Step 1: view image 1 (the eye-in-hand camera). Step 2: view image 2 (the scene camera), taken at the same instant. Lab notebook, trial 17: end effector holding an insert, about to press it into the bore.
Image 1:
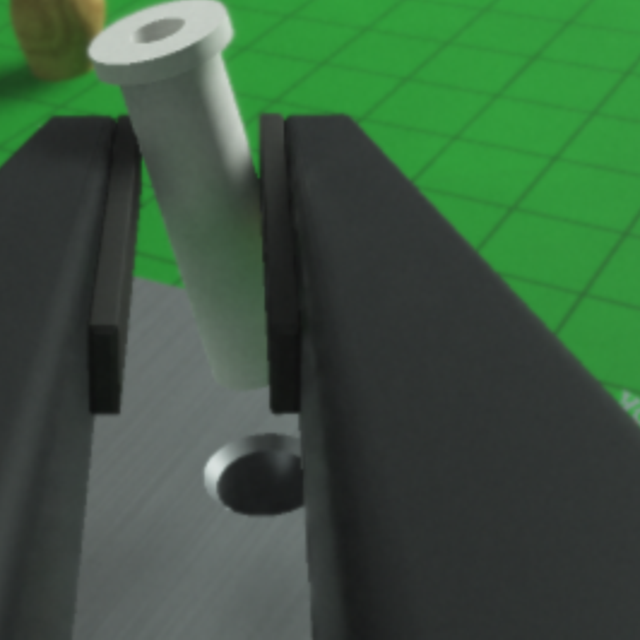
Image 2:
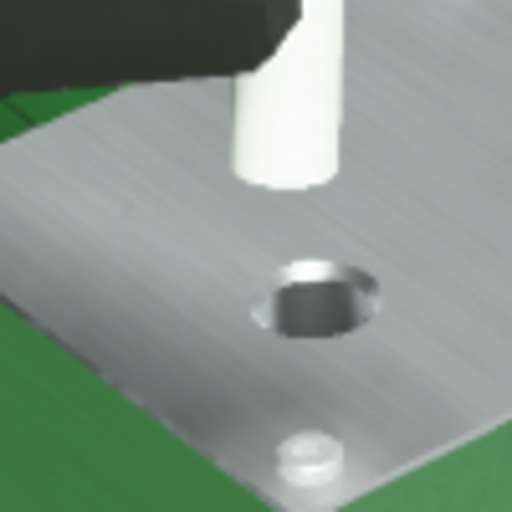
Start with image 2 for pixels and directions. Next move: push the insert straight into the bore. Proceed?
Not yet. Swing the insert's top 5.8° left and 10.1° to the near side, pivoting on its bottom. Move the insert 1.8 mm right. Then guide it straight in.

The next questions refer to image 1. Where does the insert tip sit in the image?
(260, 358)

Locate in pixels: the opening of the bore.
(265, 473)

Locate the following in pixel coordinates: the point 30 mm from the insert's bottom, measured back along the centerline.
(166, 59)

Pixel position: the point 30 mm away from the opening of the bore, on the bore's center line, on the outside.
(241, 181)

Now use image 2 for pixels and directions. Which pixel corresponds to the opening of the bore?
(314, 299)

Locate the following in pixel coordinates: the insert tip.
(283, 165)

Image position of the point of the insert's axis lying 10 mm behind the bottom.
(286, 51)

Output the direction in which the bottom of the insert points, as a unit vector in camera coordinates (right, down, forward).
[-0.05, 0.82, 0.58]

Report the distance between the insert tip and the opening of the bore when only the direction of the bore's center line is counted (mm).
13.3 mm

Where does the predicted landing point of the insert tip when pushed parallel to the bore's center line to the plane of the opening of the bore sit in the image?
(294, 299)

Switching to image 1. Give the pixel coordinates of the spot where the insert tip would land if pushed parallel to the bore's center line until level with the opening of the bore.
(271, 485)

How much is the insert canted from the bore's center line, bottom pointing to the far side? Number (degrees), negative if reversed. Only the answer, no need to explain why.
-1.4
